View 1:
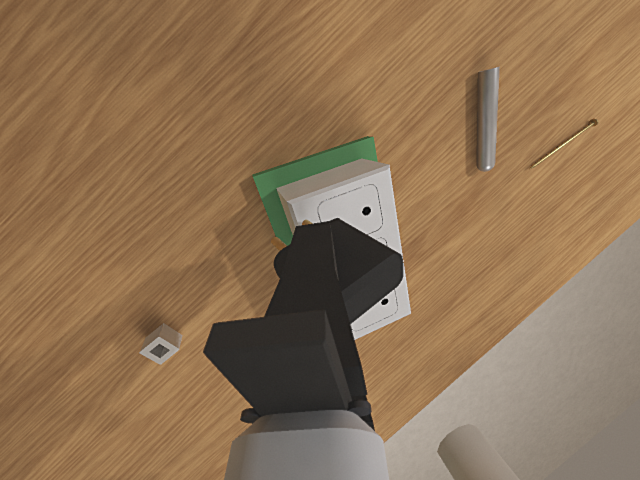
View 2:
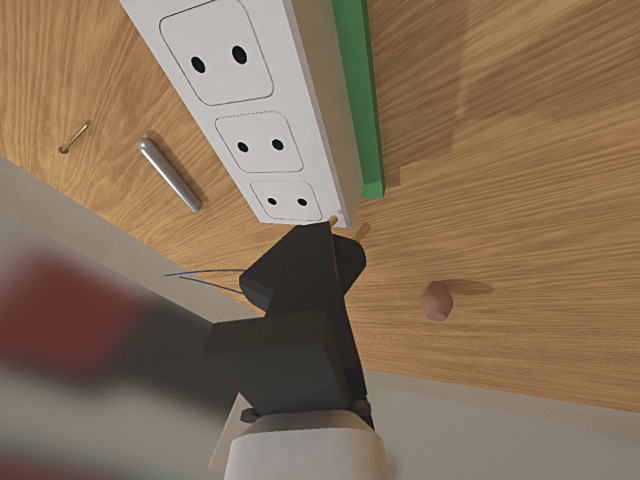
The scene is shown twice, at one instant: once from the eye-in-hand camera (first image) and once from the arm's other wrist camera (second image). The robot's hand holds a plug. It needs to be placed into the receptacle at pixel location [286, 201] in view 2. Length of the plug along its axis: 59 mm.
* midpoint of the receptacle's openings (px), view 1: (351, 216)
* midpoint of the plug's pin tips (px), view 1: (290, 231)
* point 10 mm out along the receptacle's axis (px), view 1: (359, 222)
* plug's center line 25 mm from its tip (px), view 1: (317, 253)
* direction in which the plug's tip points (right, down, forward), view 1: [-0.58, -0.42, 0.70]
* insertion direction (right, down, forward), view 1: [-0.30, -0.37, 0.88]
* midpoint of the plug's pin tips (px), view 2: (350, 221)
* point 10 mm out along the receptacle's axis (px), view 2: (279, 215)
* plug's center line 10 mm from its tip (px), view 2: (340, 233)
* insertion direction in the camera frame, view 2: [0.30, -0.78, 0.55]
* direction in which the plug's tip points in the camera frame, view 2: [0.58, -0.59, 0.56]
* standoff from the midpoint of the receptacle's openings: 5.6 mm
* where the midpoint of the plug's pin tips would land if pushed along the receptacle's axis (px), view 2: (353, 213)
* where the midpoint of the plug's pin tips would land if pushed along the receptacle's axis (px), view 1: (288, 227)
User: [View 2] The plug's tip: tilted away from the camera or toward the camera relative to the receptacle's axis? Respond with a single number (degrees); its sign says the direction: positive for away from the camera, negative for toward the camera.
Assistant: 2
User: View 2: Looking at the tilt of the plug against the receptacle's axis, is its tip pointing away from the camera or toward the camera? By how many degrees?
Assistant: 2° away
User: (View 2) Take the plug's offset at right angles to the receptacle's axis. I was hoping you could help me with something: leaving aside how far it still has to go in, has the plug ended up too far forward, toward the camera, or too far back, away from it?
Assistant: forward
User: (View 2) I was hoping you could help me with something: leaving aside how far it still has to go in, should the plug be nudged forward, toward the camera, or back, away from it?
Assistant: back
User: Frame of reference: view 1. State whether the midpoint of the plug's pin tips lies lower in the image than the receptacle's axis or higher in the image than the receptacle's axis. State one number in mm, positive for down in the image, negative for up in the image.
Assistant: 2.8
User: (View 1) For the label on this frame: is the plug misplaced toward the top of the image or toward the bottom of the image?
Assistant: Bottom
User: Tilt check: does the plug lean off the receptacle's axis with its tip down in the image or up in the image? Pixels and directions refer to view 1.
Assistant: up
